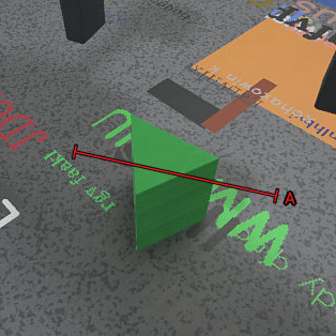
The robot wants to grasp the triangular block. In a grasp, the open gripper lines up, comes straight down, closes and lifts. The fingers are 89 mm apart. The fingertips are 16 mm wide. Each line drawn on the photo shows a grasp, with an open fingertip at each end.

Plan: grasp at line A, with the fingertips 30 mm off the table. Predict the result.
It's held firmly, and lifts cleanly.
